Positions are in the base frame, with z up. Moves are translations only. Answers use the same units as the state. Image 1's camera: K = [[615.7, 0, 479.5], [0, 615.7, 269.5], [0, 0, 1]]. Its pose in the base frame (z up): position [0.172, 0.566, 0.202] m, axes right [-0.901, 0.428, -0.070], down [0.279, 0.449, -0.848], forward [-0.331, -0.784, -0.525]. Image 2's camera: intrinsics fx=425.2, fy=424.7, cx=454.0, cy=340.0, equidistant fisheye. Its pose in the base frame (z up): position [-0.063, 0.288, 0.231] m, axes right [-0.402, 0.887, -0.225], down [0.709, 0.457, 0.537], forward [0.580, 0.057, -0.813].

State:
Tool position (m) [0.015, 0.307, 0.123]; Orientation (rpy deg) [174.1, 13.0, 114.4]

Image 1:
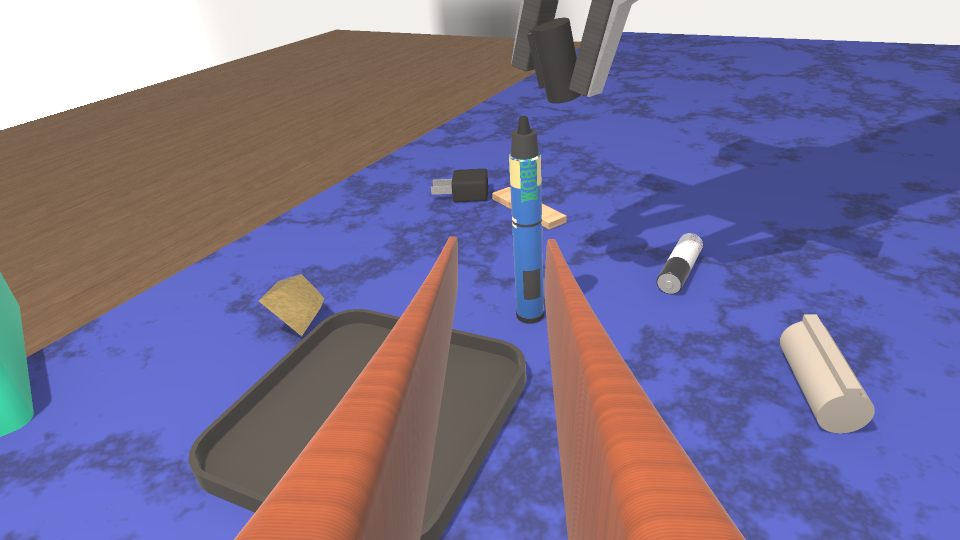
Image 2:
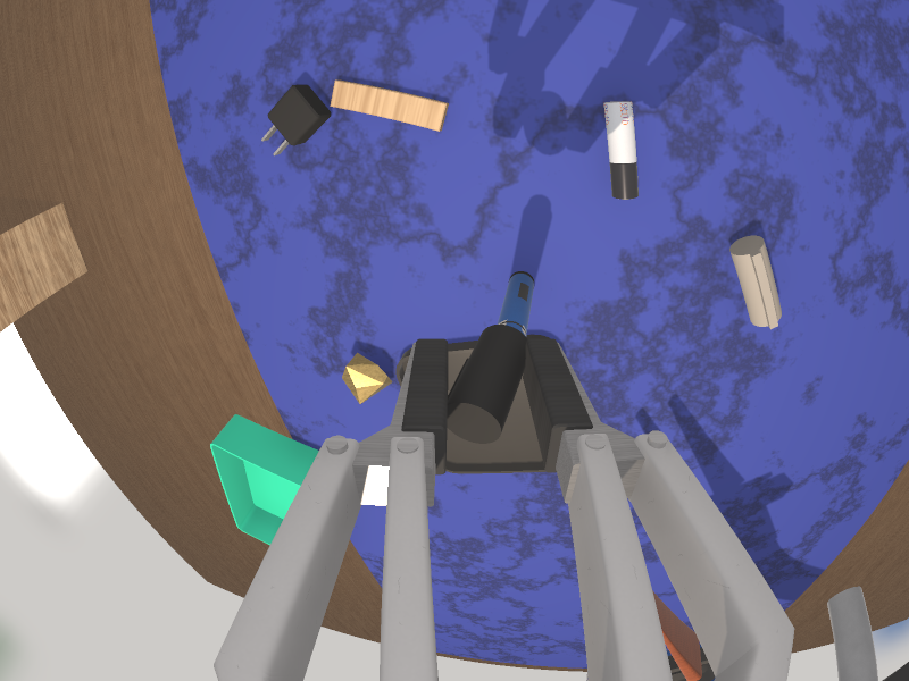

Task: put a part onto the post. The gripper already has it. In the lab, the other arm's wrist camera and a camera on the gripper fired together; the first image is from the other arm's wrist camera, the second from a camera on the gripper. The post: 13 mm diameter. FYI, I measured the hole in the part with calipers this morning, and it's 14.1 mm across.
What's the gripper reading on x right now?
0.015
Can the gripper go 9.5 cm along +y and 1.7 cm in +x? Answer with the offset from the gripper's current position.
[0.017, 0.095, 0.000]
